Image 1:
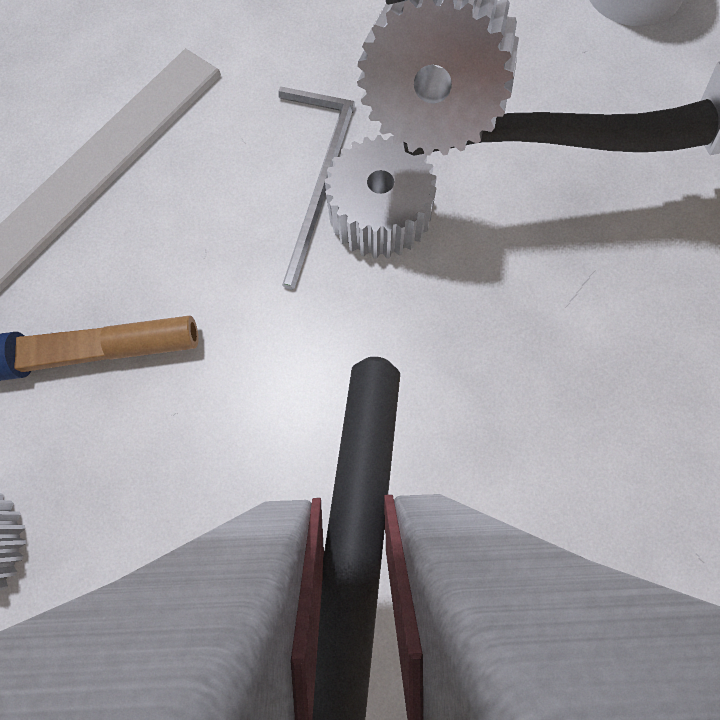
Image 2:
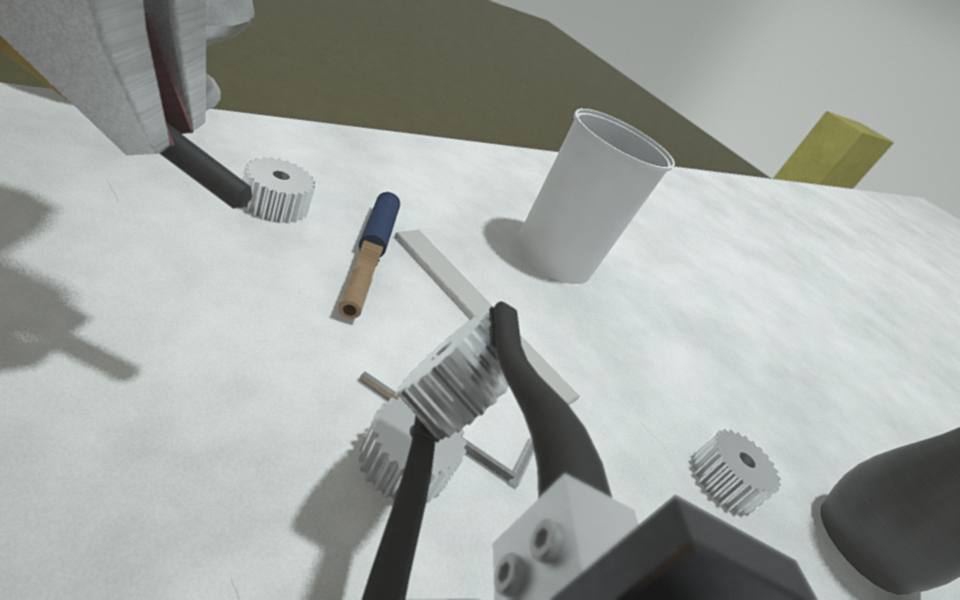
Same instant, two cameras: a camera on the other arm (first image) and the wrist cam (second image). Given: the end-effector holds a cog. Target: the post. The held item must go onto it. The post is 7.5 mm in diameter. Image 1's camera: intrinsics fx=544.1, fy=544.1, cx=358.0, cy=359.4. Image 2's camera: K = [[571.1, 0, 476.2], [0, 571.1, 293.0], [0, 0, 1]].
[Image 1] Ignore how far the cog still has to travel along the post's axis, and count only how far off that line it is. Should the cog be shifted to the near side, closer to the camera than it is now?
No
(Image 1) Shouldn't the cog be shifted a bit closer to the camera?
No
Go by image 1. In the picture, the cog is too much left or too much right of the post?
Too much right
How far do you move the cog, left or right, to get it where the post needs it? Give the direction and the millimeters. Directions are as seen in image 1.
4 mm left
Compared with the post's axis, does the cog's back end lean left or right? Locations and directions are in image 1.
right
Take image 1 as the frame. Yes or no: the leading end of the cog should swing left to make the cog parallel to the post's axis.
no
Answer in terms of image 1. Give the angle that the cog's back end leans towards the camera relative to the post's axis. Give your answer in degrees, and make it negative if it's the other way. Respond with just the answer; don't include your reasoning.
-9
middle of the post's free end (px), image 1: (376, 363)
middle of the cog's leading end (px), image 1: (432, 84)
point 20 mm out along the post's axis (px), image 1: (389, 260)
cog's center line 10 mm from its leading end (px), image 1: (439, 62)
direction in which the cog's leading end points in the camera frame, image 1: [-0.24, 0.77, -0.59]
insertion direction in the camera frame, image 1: [-0.13, 0.88, -0.47]
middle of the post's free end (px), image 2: (246, 201)
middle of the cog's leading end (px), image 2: (441, 351)
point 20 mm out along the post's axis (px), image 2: (309, 248)
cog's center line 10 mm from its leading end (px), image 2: (466, 379)
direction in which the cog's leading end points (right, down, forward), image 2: [-0.66, -0.75, -0.09]
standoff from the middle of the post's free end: 64 mm
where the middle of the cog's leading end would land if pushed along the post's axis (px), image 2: (239, 200)
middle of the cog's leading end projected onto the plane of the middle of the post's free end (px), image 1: (405, 358)
